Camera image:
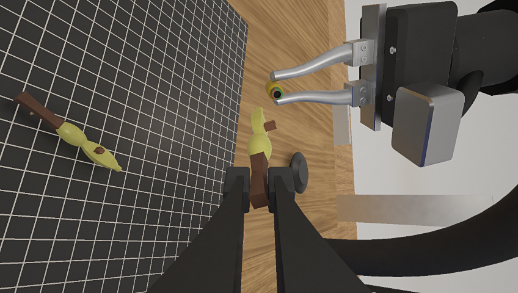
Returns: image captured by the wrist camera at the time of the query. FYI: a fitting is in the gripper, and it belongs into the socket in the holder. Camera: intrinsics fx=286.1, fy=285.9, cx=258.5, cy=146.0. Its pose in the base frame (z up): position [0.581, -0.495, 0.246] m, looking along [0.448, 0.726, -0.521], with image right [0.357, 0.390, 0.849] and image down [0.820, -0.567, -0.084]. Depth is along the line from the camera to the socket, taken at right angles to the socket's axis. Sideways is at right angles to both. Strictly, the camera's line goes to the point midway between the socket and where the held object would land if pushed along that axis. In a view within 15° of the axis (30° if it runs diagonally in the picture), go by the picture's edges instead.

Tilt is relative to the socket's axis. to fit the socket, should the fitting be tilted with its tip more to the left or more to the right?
left
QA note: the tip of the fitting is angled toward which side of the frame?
Right
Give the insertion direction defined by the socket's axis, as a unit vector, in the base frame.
[0.01, 0.84, -0.54]
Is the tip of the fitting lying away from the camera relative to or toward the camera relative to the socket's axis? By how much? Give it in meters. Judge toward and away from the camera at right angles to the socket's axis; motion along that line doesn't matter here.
away, 0.0004 m
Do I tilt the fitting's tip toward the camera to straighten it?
No.
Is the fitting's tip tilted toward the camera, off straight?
Yes.
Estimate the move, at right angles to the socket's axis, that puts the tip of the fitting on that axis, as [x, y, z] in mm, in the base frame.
[-2.3, 8.4, 13.1]
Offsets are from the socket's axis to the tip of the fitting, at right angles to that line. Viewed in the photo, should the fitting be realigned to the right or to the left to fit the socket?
Right
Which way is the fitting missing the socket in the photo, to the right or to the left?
It's missing it to the left.
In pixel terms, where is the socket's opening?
(277, 94)
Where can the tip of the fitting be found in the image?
(259, 109)
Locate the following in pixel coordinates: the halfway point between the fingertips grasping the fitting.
(259, 177)
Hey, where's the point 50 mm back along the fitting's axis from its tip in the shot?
(259, 150)
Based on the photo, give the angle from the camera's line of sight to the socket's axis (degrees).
18.2°
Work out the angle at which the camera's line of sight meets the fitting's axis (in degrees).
25.6°
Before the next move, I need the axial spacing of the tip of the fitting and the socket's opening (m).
0.0083 m
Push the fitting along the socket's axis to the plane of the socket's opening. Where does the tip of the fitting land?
(257, 106)
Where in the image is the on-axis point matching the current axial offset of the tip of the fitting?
(279, 97)
